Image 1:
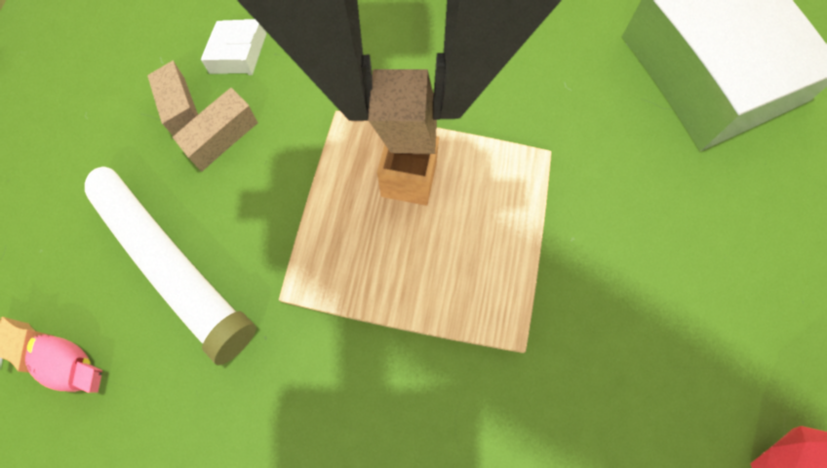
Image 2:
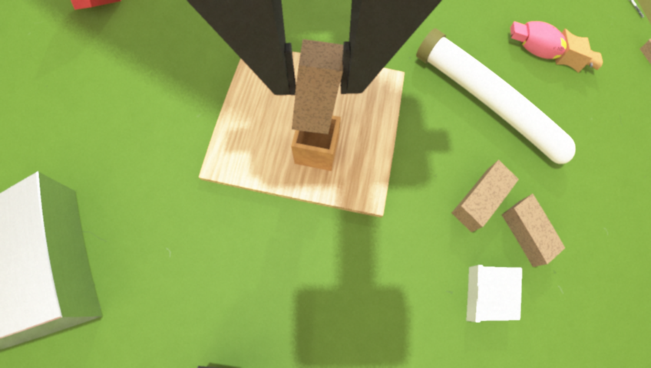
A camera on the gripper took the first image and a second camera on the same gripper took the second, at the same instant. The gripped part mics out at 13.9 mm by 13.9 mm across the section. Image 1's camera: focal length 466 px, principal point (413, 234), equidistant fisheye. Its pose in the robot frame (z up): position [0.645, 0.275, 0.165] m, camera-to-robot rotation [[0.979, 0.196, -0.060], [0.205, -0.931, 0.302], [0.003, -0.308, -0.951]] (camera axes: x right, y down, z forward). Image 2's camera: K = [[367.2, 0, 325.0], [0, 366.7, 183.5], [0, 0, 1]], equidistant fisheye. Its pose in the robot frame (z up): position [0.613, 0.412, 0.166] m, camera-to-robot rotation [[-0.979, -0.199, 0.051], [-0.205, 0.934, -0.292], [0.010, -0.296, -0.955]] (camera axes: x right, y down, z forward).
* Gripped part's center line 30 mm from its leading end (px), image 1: (399, 97)
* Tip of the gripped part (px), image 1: (414, 131)
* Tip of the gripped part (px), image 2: (311, 118)
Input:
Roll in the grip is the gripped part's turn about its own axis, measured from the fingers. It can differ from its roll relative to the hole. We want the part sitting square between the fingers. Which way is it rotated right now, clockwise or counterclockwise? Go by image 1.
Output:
Right now it's rotated clockwise, by 5°.
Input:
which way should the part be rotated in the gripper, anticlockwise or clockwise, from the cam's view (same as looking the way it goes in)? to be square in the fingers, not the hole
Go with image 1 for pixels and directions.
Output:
anticlockwise
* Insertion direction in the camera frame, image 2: [-0.01, 0.30, 0.96]
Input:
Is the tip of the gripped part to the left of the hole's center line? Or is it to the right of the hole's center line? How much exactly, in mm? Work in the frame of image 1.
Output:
Right, 2 mm
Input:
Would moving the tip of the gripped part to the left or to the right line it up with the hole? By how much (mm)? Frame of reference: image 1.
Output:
Left, 2 mm
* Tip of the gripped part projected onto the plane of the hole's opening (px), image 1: (414, 151)
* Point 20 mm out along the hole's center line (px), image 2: (315, 108)
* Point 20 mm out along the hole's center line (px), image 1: (408, 122)
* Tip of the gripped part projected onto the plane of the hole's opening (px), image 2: (312, 132)
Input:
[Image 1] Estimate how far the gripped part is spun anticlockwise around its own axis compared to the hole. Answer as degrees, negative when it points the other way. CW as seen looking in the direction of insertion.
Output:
+8
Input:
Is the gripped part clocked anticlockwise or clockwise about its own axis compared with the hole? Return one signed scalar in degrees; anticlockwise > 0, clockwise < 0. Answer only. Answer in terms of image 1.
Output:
+8
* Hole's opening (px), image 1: (408, 153)
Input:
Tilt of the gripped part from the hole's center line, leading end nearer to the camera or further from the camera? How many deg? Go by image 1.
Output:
Further, 13°
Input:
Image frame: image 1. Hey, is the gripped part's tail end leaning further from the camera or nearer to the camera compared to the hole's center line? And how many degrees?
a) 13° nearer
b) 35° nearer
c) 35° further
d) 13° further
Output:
a
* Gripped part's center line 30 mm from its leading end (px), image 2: (321, 58)
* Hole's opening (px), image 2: (316, 131)
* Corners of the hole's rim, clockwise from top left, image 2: (303, 113), (336, 119), (329, 149), (296, 143)
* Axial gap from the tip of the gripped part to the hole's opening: 13 mm
